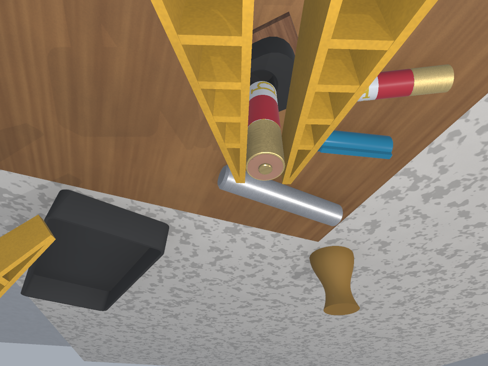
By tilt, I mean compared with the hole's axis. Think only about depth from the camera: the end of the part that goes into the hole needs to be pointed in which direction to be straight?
Toward the camera

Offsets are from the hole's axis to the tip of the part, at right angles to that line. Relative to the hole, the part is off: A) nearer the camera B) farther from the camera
A

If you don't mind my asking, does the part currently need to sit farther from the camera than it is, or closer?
farther
